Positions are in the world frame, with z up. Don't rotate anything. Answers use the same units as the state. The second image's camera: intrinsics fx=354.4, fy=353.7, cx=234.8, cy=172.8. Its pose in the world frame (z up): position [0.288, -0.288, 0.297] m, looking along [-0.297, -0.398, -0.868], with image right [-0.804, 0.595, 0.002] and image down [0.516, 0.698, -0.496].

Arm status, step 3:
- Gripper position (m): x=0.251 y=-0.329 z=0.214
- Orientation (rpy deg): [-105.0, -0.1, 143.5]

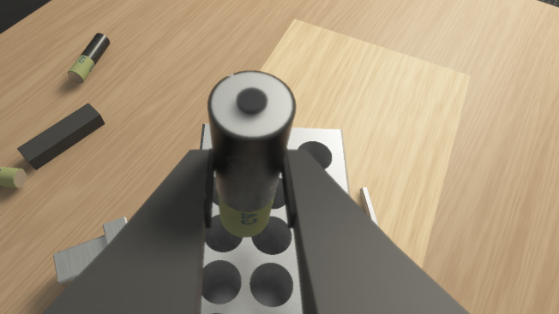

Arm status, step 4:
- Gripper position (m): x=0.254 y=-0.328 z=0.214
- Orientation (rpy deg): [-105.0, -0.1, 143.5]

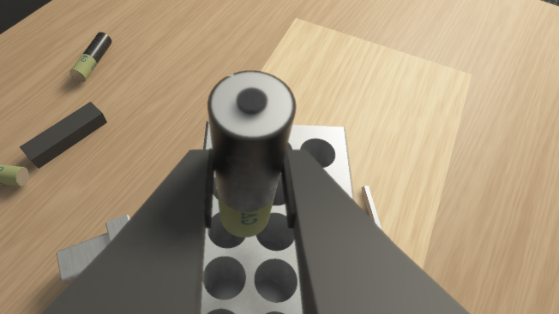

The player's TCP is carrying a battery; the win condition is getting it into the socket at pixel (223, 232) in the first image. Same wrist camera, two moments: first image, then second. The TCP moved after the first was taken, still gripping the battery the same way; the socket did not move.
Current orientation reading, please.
[-105.0, -0.1, 143.5]
